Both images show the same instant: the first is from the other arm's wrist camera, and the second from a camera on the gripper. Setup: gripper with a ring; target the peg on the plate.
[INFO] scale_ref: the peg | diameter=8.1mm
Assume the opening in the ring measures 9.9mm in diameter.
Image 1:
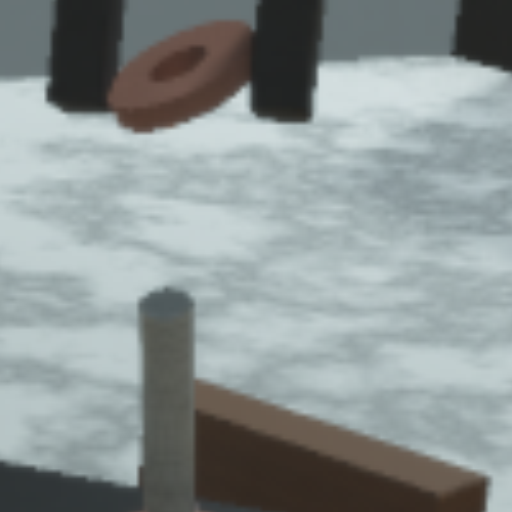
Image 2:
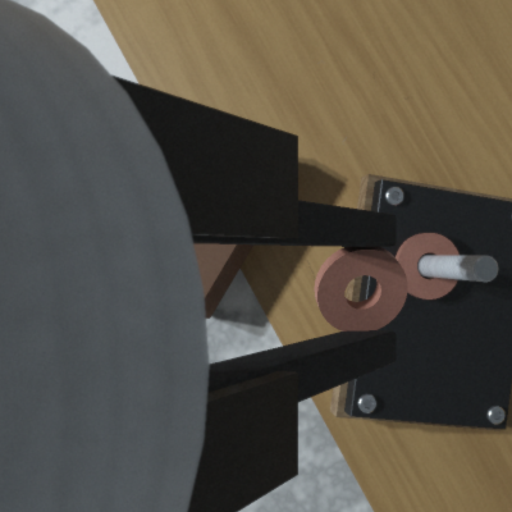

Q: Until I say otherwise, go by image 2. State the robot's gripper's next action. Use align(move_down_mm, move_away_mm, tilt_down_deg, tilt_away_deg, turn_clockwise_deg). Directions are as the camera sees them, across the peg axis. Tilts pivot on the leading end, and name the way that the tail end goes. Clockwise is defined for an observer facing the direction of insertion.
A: align(-8.0, 42.0, -22, -2, 0)
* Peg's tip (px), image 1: [165, 300]
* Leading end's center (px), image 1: [189, 88]
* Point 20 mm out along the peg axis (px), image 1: [163, 183]
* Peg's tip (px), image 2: [486, 268]
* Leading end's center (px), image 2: [359, 285]
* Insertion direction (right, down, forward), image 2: [-0.25, 0.00, 0.97]
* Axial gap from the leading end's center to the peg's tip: 11.6 mm
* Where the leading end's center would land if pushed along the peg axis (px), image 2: [349, 283]
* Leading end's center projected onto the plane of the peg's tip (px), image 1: [189, 152]
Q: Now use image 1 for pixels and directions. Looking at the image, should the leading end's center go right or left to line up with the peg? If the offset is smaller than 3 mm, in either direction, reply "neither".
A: Left
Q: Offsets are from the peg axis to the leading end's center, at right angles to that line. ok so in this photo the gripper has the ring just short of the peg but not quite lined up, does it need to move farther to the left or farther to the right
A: farther to the left
